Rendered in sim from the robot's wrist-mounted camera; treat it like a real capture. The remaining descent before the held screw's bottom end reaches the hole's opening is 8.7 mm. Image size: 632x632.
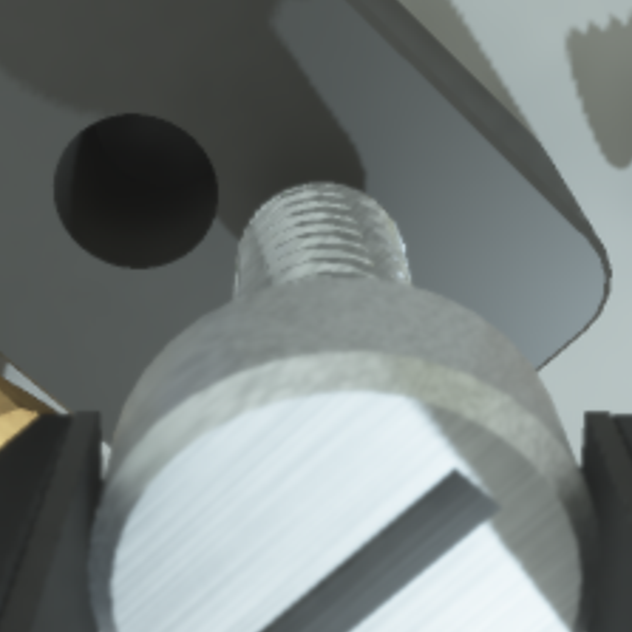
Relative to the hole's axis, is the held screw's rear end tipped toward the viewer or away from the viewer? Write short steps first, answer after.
If it were straight, the held screw would be seen about 23° from end-on
It's seen about 25° from end-on
Its rear end leans 25 - 23 = 2° away from the viewer, so its leading end points toward the viewer
So: Away
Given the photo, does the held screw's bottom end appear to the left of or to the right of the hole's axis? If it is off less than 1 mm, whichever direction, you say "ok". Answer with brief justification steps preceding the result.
Leading end at (320, 256), hole at (135, 192)
Gap along the axis ≈ 8.7 mm
Pushed straight in, it lands at (320, 228)
Its miss has a component of 187.7 px to the right
Scale that way ≈ 8.05 px/mm
Offset = 187.7 / 8.05 = 23.3 mm
So: Right
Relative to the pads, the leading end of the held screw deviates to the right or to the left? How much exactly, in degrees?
Left, 1°
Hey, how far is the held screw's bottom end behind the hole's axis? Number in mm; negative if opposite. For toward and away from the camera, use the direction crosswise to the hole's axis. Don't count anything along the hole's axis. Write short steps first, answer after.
Leading end at (320, 256), hole at (135, 192)
Gap along the axis ≈ 8.7 mm
Pushed straight in, it lands at (320, 228)
Its miss has a component of 3.7 px away from the viewer
Scale that way ≈ 7.51 px/mm
Offset = 3.7 / 7.51 = 0.5 mm
So: 0.5
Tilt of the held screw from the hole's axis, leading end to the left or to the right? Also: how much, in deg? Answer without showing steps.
Left, 2°
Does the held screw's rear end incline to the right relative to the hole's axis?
Yes
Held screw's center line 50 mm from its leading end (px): (341, 528)
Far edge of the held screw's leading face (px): (306, 323)
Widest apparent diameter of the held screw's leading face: 153 px
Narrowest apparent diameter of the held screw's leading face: 138 px
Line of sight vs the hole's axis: 22°
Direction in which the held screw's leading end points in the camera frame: [-0.02, -0.33, 0.94]
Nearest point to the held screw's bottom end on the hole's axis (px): (125, 218)
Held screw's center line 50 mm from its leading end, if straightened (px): (326, 509)
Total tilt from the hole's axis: 2°
